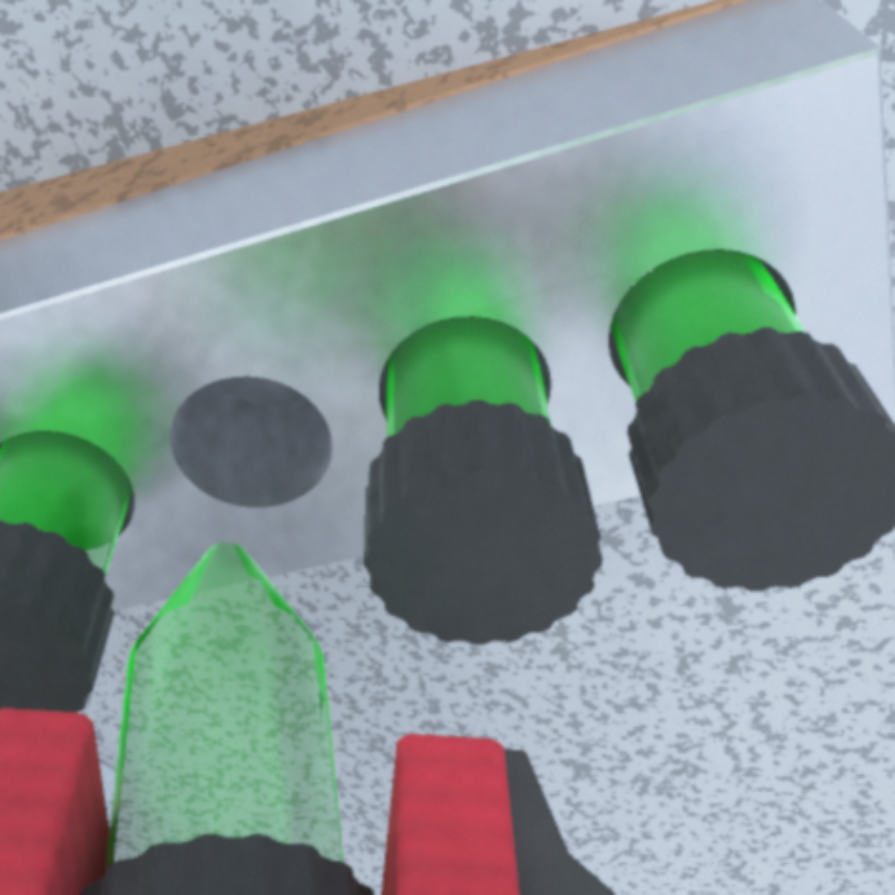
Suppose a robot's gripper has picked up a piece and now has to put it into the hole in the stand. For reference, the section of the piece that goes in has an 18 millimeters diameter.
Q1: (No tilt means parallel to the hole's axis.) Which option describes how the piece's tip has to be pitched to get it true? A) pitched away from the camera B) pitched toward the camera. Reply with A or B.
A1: B
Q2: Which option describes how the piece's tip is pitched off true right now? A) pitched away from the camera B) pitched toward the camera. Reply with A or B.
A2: A
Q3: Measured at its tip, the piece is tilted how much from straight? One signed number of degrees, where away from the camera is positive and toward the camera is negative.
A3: +4°
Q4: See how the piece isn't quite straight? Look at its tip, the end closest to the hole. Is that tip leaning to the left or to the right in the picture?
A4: Left
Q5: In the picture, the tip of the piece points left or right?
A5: left
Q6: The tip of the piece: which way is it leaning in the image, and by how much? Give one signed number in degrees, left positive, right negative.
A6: 6°
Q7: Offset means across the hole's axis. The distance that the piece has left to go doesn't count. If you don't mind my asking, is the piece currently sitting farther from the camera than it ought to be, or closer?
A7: closer
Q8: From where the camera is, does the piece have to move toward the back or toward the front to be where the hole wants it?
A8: back
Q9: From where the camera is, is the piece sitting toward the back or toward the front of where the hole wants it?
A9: front
